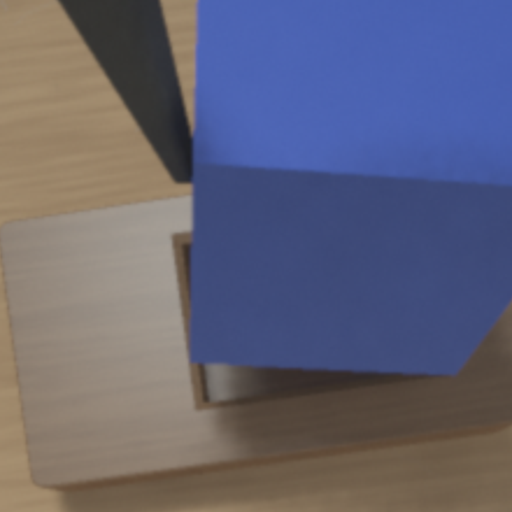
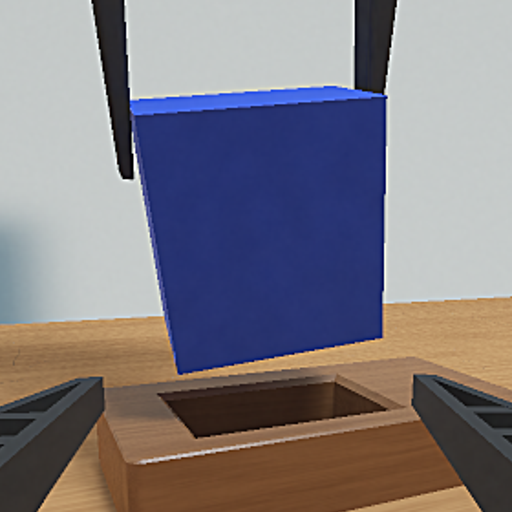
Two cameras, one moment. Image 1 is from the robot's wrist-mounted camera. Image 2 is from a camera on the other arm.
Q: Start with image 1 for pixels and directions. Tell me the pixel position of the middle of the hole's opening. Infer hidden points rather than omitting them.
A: (311, 304)
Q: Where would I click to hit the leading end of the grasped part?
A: (323, 290)
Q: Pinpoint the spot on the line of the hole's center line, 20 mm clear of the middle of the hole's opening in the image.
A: (313, 277)
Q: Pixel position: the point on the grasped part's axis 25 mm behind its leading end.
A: (346, 215)
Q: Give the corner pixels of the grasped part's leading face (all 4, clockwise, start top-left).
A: (193, 205), (446, 222), (455, 375), (189, 363)
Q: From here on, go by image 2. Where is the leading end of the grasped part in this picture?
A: (268, 328)
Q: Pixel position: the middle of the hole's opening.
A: (277, 400)
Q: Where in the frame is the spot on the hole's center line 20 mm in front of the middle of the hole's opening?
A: (277, 330)
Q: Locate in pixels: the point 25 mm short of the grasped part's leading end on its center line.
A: (260, 241)
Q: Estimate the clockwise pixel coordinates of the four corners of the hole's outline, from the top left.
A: (164, 394), (334, 375), (397, 406), (199, 435)
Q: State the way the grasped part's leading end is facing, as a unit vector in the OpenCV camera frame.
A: [0.04, 0.87, 0.48]
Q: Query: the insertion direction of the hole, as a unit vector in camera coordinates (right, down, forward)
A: [-0.01, 0.97, 0.23]
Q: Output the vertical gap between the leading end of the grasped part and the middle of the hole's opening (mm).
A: 20.3 mm
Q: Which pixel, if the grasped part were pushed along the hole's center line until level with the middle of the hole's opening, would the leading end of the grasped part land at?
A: (268, 398)
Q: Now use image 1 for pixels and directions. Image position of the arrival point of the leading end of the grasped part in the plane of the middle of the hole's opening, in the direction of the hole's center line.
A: (320, 315)
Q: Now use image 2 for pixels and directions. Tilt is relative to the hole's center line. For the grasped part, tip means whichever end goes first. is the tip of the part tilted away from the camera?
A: yes
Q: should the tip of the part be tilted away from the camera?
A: no
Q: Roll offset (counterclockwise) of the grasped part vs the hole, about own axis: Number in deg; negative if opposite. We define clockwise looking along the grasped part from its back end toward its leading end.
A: -8.5
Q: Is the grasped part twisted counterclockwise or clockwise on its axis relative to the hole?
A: clockwise
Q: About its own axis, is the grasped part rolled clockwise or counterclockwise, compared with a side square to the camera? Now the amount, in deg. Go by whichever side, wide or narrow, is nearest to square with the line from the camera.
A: counterclockwise, 11.8 degrees
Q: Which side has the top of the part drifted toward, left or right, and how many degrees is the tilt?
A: Left, 3.8°
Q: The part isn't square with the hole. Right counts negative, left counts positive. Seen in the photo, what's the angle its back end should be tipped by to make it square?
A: -3.8°
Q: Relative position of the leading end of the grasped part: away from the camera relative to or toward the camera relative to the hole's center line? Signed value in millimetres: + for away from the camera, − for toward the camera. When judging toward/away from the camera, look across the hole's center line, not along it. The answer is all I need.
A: 2.1
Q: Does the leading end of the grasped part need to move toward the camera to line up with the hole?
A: yes
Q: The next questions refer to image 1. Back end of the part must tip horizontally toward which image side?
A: Left
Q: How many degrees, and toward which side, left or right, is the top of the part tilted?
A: 6.0 degrees, right
